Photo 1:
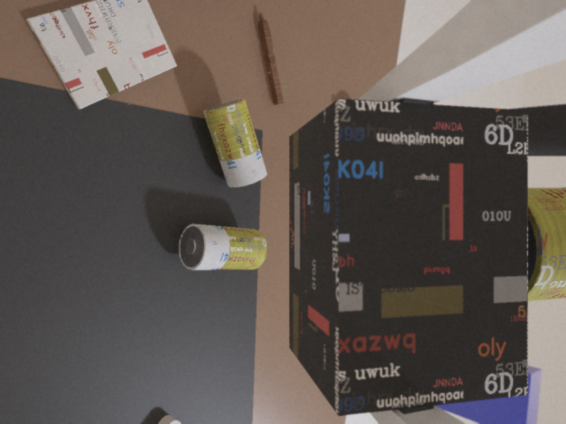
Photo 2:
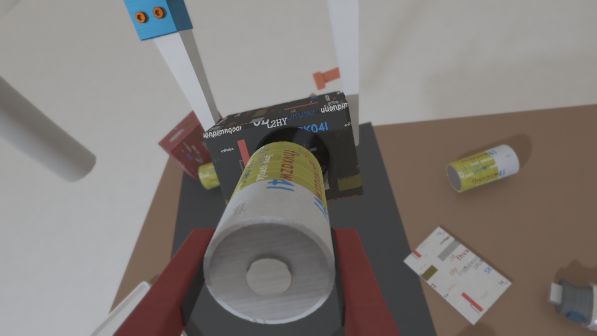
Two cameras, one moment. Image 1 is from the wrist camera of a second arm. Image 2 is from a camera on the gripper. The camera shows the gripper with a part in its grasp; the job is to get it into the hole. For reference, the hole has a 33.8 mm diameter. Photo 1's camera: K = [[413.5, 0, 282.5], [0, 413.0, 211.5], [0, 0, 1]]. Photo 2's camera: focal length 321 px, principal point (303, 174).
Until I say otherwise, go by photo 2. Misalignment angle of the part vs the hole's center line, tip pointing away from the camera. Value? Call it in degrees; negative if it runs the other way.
-1

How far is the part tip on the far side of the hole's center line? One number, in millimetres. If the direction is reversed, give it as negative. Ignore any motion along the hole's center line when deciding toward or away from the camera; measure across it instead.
4

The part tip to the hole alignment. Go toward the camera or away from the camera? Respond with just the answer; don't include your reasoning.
Toward

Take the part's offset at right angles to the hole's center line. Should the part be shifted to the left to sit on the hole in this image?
No
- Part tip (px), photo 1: (493, 245)
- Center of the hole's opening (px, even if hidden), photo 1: (470, 231)
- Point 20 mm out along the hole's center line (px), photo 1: (531, 230)
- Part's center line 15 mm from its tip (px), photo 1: (535, 243)
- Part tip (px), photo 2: (283, 178)
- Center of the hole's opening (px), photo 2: (293, 165)
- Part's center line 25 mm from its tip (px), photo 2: (279, 206)
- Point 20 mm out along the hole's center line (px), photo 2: (290, 182)
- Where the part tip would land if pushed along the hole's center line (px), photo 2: (285, 171)
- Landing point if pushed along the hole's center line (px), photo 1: (465, 245)
